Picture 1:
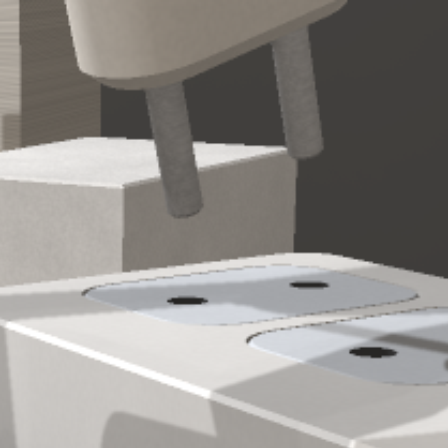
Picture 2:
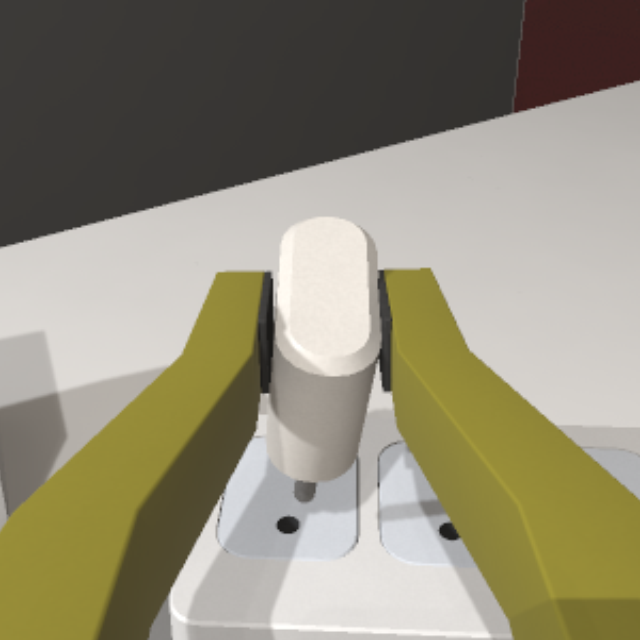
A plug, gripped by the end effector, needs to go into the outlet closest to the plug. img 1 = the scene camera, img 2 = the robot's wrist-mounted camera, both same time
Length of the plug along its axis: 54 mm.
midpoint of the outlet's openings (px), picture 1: x=249, y=292
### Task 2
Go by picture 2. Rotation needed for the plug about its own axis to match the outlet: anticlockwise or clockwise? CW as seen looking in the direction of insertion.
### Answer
clockwise
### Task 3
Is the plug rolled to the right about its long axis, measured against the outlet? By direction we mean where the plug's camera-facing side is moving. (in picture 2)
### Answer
yes
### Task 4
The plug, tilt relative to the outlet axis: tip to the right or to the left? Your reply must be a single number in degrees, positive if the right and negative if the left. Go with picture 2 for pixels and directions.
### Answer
-4
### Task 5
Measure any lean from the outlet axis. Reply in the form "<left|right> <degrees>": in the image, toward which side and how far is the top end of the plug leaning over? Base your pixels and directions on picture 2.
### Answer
right 4
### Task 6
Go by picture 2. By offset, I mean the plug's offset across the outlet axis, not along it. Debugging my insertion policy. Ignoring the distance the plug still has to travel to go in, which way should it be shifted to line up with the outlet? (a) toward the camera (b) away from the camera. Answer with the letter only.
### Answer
b
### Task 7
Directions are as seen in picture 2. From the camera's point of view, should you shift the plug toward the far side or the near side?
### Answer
The far side
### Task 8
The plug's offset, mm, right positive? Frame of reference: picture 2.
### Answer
3.0 mm
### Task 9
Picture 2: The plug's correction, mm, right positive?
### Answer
-3.0 mm
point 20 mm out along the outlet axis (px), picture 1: x=254, y=131
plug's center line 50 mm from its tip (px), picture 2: x=327, y=297
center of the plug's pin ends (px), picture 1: x=246, y=182
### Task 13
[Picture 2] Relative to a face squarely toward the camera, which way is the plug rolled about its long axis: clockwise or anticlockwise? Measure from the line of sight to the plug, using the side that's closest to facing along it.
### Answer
anticlockwise
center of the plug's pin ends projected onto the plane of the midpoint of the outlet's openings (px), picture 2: x=305, y=504
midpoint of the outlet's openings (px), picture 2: x=291, y=492
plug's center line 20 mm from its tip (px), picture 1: x=221, y=21
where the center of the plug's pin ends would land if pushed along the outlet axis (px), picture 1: x=243, y=299
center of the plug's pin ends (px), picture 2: x=305, y=453
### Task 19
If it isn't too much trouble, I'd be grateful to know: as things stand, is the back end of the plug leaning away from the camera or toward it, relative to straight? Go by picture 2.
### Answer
Toward
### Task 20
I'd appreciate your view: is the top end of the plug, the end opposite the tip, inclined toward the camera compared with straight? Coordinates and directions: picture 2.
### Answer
Yes
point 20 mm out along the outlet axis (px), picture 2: x=291, y=421
